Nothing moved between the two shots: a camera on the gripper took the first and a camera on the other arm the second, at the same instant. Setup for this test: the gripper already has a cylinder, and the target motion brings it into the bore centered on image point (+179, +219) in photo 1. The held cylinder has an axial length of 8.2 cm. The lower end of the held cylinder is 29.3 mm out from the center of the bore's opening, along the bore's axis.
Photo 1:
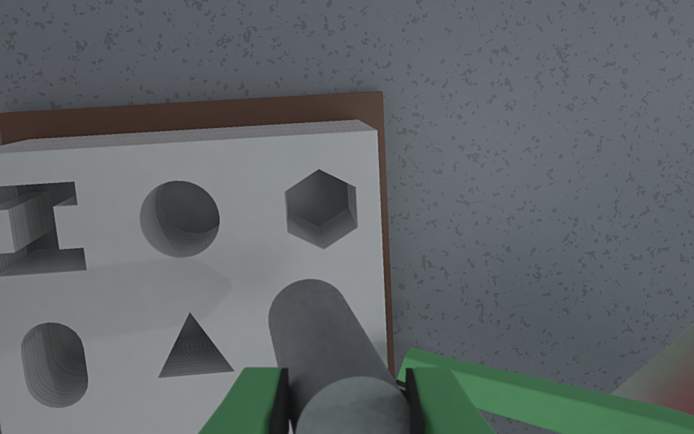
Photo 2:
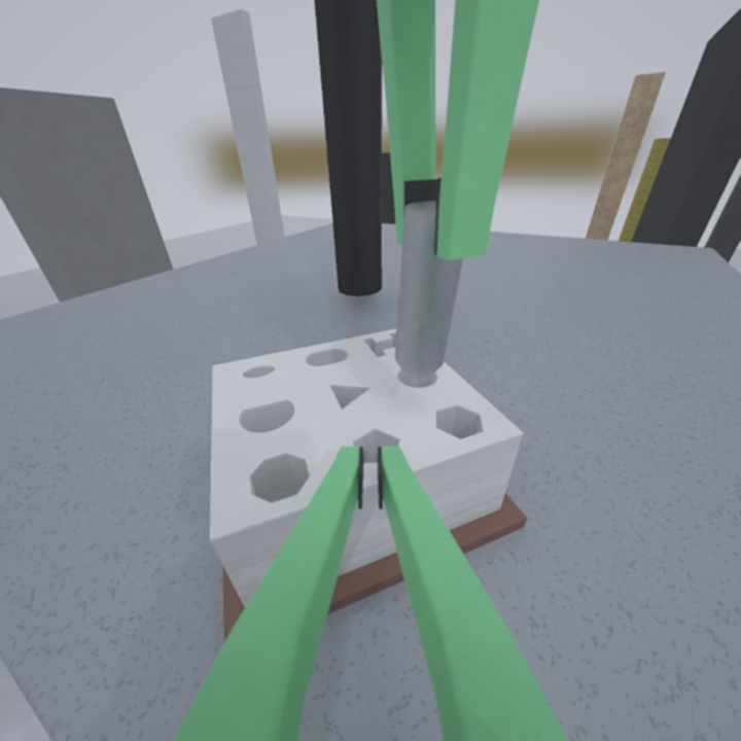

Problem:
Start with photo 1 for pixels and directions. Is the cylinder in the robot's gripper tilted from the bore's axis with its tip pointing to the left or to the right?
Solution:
Left

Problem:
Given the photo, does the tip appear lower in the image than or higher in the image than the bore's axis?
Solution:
Lower
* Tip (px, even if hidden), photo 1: (302, 302)
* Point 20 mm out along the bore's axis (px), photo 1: (169, 232)
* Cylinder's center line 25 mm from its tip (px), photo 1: (314, 330)
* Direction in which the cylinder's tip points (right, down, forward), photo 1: [-0.19, -0.19, 0.96]
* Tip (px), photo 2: (416, 379)
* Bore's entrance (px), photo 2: (417, 375)
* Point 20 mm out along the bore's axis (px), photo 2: (418, 350)
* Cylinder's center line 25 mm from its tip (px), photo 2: (421, 339)
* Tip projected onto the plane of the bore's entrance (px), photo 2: (413, 422)
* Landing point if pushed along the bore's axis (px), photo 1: (301, 276)

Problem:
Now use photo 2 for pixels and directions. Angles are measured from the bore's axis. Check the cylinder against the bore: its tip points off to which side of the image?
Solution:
Left
